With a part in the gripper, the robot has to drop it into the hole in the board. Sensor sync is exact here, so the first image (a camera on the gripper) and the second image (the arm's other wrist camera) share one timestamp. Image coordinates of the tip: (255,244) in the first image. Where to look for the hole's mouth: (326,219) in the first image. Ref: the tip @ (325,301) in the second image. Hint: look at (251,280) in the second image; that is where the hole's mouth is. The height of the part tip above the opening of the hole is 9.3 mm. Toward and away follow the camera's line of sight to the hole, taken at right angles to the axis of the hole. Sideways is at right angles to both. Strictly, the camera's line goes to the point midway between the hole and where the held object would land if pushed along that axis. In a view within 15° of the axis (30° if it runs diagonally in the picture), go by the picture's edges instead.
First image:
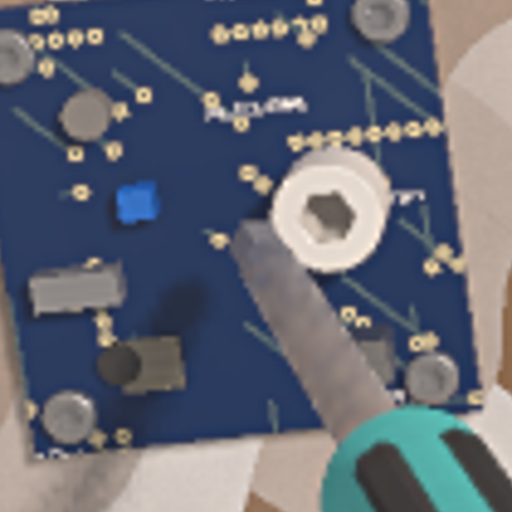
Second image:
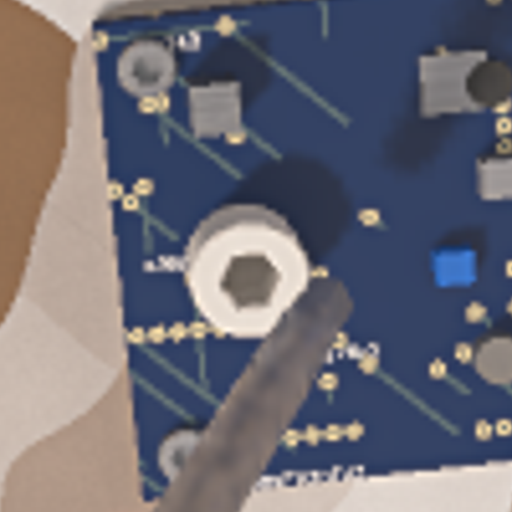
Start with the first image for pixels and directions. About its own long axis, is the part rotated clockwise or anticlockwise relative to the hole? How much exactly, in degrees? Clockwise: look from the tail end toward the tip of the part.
clockwise, 9°
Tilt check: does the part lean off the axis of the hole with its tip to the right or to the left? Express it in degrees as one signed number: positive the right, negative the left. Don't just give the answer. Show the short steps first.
Tip at (255,244)
50 mm back along its center line: (335,375)
If it were straight, that would be at (173,400)
The difference has a component of 135.1 px to the right
At about 10.62 px/mm, that's 135.1 / 10.62 = 12.7 mm
Its tail end leans asin(12.7 / 50) = 15° that way, so its tip points to the left
So: -15
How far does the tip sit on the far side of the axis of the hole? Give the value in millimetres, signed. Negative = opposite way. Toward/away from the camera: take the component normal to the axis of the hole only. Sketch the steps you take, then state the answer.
The first image: tip at (255,244), hole at (326,219)
The second image: tip at (325,301), hole at (251,280)
Let g be the gap along the axis, d the offset away from the first image's camera, and s the offset to the right in the first image
s ≈ -6.1 mm
In the first image it looks 5.8 mm out along the axis: 0.31 g + 0.95 d + 0.03 s = 5.8
In the second image it looks 4.9 mm out along the axis: 0.28 g - 0.64 d - 0.72 s = 4.9
Solving: g = 9.3 mm, d = 3.3 mm
So: 3.3
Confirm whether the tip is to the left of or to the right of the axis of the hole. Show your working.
Tip at (255,244), hole at (326,219)
Gap along the axis ≈ 9.3 mm
Pushed straight in, it lands at (267,221)
Its miss has a component of 52.1 px to the left
Scale that way ≈ 8.54 px/mm
Offset = 52.1 / 8.54 = 6.1 mm
So: left
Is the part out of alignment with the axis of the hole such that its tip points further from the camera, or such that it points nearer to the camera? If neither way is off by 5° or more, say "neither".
further
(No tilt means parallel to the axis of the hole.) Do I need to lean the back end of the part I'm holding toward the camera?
No.
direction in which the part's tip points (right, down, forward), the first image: [-0.29, -0.17, 0.94]
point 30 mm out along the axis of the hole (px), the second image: (282,359)
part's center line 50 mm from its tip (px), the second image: (226,463)
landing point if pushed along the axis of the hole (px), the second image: (314,278)
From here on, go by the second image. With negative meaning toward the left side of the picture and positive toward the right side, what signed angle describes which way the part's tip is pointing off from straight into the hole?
+17°
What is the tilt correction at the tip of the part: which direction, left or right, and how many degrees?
Left, 17°
